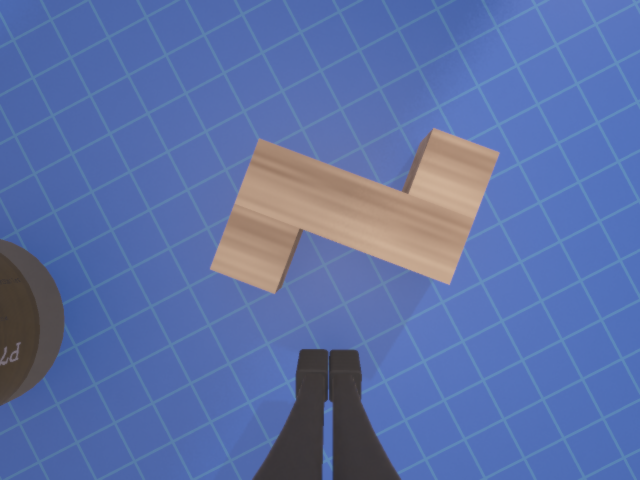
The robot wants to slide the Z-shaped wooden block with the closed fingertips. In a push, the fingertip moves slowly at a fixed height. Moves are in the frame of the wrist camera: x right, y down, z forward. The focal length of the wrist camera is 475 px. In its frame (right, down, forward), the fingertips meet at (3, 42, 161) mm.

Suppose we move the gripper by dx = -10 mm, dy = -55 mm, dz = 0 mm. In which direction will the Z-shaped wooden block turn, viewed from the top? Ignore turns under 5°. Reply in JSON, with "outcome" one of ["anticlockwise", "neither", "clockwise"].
{"outcome": "clockwise"}

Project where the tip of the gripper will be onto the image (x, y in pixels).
(299, 201)

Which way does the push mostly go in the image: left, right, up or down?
up
